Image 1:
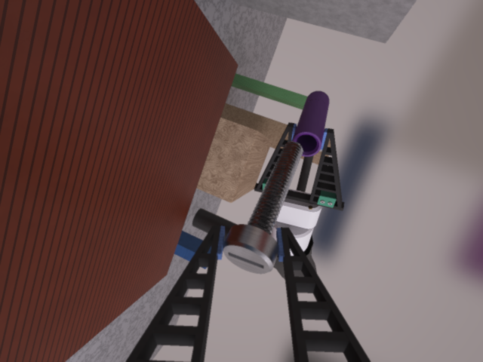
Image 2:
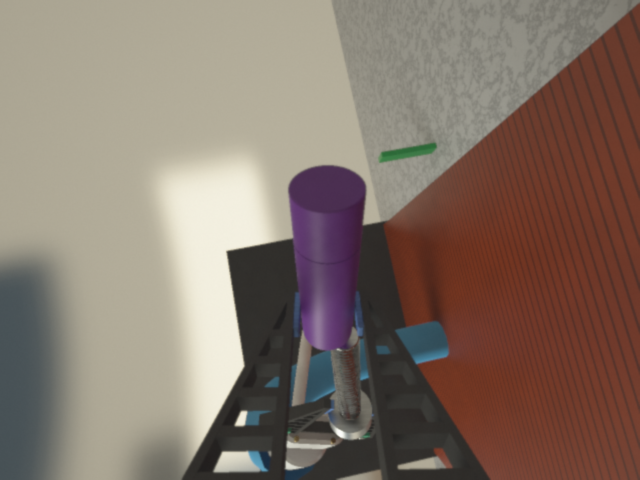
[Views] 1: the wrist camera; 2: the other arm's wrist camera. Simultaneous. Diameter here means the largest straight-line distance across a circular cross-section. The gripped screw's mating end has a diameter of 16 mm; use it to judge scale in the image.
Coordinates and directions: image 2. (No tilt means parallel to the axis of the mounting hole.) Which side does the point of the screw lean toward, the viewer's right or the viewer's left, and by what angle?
The viewer's left, 4°

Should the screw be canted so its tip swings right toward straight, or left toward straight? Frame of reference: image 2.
Right

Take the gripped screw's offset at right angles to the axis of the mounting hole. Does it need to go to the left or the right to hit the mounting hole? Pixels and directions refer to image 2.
left

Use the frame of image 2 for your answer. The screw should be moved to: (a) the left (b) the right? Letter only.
a

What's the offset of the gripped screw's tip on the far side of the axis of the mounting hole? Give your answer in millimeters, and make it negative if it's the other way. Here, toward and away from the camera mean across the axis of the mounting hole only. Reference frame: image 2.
1

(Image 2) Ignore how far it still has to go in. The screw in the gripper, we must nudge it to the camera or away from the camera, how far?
To the camera, 1 mm.

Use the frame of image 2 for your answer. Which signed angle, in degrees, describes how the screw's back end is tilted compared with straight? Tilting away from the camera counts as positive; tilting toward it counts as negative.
-5°

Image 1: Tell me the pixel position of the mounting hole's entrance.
(306, 144)

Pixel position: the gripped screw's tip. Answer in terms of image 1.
(293, 149)

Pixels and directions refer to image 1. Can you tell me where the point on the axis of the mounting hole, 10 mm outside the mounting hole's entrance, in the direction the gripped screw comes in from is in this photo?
(304, 151)

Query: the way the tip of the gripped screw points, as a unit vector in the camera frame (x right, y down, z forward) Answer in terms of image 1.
[0.39, -0.68, 0.62]

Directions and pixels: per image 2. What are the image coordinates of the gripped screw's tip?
(344, 336)

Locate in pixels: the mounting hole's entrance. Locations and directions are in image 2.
(327, 327)

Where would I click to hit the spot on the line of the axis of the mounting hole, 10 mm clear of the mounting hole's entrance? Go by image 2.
(327, 337)

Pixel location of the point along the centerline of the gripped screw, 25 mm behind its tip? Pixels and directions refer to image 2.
(346, 361)

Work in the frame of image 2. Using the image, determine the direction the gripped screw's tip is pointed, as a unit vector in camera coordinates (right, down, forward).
[-0.09, -0.76, -0.65]

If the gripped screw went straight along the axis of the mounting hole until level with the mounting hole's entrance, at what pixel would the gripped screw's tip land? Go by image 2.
(344, 326)

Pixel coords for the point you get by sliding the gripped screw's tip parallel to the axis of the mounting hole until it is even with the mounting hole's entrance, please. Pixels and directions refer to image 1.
(295, 142)
